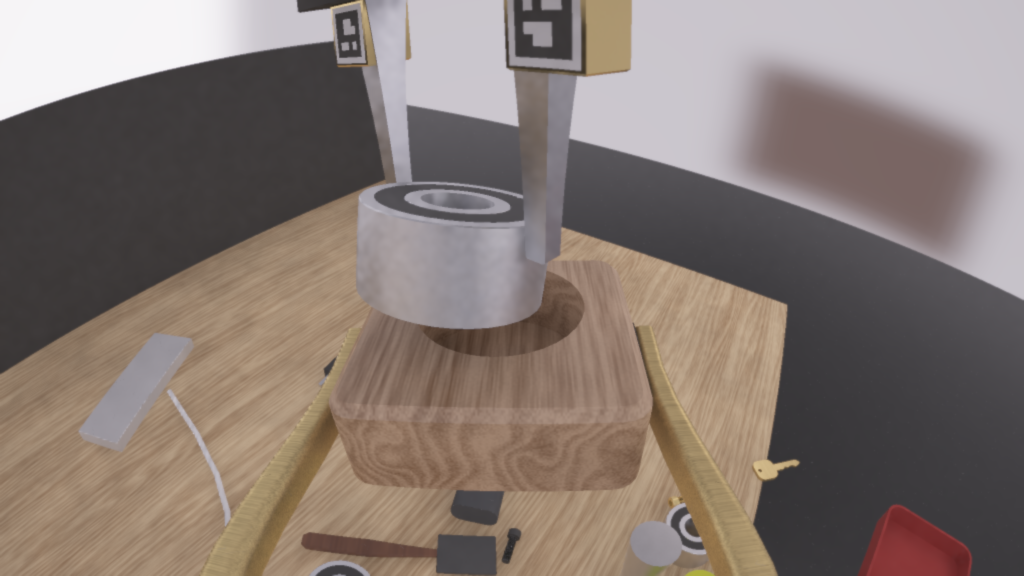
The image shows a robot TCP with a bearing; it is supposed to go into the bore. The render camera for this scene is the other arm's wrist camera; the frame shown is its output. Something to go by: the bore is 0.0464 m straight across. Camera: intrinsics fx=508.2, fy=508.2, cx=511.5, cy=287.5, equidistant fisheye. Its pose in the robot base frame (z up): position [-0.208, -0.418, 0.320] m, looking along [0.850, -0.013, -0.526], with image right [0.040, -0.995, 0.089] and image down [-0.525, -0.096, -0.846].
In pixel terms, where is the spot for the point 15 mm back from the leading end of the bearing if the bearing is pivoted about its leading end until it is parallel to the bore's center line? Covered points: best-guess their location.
(443, 230)
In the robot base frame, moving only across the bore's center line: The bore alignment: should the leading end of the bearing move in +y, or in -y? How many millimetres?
-y, 11 mm
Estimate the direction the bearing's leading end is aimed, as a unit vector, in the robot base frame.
[-0.18, 0.03, -0.98]
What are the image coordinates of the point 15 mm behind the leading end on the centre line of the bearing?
(454, 227)
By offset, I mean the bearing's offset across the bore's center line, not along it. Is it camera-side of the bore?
Yes.
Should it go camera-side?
No.
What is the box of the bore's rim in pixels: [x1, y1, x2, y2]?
[416, 264, 584, 356]
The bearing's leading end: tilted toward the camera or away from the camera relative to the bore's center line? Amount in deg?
Toward, 8°
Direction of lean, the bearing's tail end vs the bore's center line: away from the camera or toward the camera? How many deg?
Away, 8°
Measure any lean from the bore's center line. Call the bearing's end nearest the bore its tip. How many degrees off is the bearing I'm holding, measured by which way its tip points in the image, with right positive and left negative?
-10°
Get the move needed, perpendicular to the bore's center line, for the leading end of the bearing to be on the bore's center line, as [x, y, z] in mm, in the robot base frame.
[12.0, -11.0, 1.2]
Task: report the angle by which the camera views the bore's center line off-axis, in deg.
58°
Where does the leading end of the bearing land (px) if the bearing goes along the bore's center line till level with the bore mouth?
(454, 329)
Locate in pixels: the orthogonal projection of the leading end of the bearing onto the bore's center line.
(497, 262)
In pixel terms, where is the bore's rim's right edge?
(582, 297)
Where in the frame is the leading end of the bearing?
(449, 286)
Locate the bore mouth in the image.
(499, 304)
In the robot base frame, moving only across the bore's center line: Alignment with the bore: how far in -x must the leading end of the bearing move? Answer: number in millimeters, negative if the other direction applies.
-12
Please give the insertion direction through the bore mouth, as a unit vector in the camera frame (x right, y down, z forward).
[0.03, 0.86, 0.51]
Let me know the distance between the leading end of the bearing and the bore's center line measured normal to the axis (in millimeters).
16 mm
